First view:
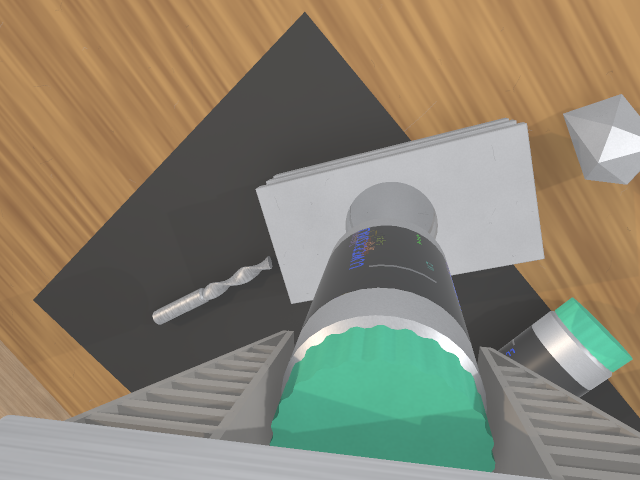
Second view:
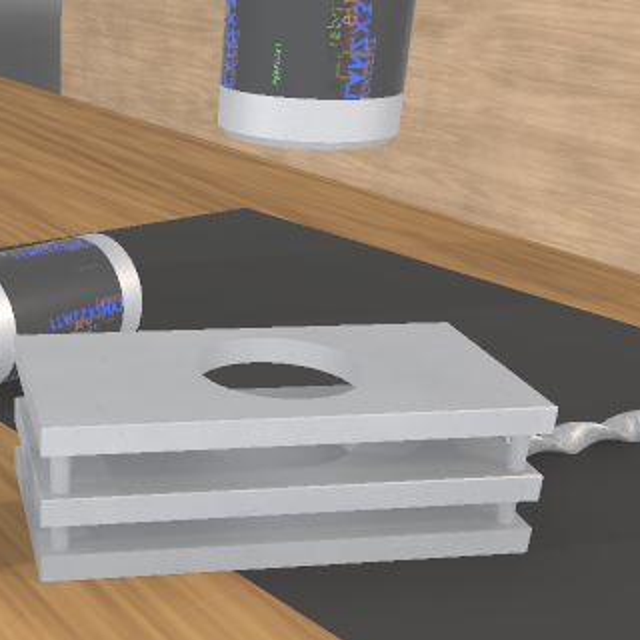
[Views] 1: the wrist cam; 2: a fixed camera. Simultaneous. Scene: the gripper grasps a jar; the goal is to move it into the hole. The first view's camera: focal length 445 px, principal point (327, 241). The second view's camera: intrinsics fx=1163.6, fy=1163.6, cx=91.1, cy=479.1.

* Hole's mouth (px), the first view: (390, 227)
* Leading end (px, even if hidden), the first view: (386, 273)
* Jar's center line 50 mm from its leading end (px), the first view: (383, 345)
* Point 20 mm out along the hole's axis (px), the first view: (390, 239)
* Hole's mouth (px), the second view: (279, 366)
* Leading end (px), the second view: (306, 134)
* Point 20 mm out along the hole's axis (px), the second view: (286, 296)
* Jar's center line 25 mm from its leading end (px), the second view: (316, 27)
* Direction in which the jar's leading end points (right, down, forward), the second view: [-0.02, 0.89, 0.45]
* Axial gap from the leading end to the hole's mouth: 62 mm
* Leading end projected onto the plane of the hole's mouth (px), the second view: (282, 367)
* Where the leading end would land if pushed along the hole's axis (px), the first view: (389, 225)
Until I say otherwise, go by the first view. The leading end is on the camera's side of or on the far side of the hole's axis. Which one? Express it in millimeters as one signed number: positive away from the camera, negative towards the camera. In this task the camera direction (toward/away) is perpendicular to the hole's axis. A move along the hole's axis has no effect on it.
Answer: -1
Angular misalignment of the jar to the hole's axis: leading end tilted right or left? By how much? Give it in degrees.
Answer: Left, 0.3 degrees
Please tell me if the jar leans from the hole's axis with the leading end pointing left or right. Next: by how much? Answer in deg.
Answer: Left, 0.3 degrees
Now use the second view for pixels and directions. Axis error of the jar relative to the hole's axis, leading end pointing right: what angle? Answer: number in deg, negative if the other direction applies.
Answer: +0.3
